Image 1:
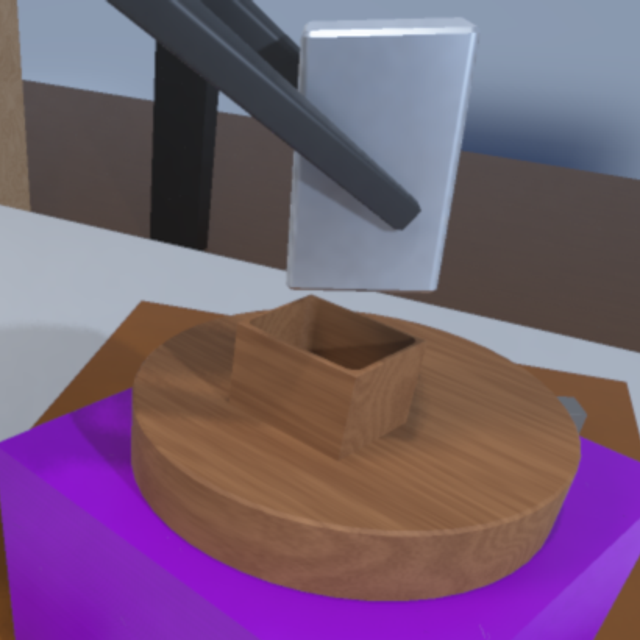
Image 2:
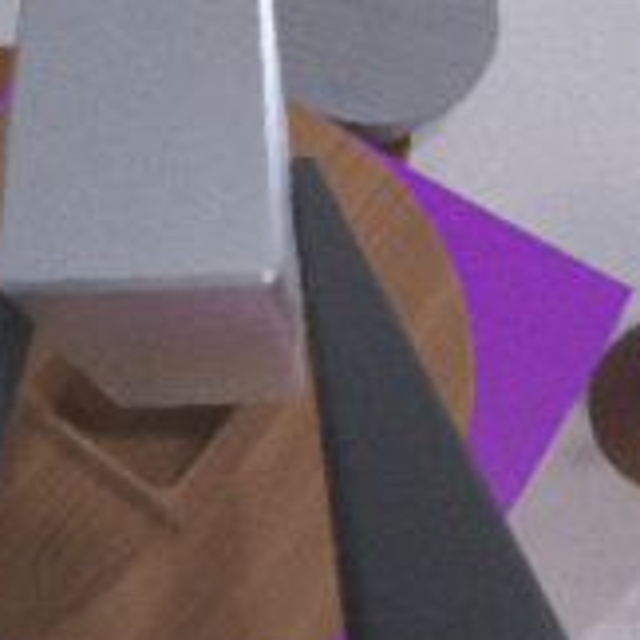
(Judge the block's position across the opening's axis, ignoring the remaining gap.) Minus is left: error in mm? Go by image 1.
4.1 mm
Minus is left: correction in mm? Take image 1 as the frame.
-4.1 mm
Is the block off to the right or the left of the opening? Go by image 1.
It's off to the right.
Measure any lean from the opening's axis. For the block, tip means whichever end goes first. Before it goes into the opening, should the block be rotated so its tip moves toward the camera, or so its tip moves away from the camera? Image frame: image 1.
It should be rotated so its tip moves away from the camera.
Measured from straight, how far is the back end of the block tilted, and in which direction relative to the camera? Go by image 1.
2°, away from the camera
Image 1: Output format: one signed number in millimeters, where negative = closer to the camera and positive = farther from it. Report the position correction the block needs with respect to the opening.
7.7
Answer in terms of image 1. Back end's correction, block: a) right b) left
a
